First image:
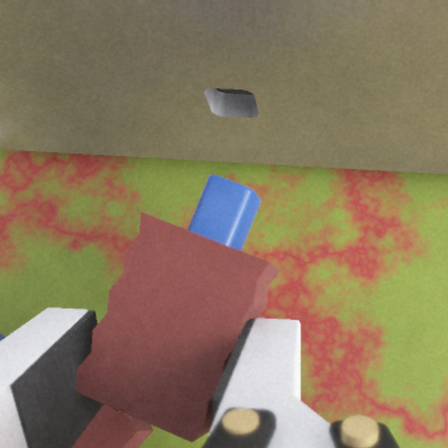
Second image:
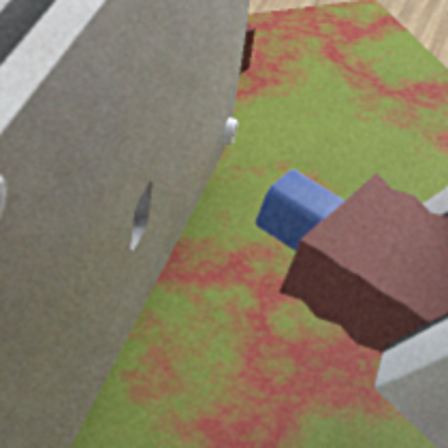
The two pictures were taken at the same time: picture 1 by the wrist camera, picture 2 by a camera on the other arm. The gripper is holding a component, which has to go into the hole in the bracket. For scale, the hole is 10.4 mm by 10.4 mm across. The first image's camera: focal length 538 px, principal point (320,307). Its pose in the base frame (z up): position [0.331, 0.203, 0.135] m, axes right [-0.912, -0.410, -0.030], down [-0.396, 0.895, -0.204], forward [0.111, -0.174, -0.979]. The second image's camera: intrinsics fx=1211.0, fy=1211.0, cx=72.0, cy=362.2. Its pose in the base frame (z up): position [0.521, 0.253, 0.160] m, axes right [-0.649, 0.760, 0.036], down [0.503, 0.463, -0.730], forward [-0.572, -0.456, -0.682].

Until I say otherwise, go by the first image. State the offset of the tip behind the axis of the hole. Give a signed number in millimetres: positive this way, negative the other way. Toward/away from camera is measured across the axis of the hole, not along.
-8
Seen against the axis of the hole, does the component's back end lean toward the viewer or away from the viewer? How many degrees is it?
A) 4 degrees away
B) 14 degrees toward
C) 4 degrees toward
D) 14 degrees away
D
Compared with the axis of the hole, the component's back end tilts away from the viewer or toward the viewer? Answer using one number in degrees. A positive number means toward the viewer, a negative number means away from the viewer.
-14
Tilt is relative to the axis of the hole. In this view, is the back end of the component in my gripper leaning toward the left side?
Yes
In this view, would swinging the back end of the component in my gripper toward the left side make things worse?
Yes
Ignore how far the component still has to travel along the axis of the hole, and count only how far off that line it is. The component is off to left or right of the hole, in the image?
Right
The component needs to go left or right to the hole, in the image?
Left
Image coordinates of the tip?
(236,187)
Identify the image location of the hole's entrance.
(232,103)
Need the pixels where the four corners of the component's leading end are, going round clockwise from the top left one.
(209,172), (252,188), (262,200), (221,185)
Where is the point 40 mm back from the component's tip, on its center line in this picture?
(157,384)
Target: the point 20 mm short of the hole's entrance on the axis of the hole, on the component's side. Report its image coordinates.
(221,192)
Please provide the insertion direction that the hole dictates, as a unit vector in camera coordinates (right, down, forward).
[0.08, -0.98, 0.20]
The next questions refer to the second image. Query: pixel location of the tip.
(273,197)
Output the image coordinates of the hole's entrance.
(141,215)
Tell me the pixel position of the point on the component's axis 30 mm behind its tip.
(423,291)
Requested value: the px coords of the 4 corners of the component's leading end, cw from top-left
(267,188), (294,167), (279,204), (253,226)
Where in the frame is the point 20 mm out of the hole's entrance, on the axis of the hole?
(251,242)
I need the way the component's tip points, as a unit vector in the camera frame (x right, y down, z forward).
[-0.76, -0.56, 0.32]
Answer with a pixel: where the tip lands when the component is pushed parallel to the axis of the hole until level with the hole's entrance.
(152,168)
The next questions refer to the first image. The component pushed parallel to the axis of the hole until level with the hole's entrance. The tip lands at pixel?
(248,84)
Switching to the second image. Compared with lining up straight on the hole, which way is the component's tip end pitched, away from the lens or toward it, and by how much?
Away from the lens, 9°
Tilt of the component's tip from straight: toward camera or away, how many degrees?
Away, 9°
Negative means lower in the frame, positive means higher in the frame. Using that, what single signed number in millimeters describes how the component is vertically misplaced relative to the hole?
+8 mm
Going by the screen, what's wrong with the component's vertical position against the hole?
It's high
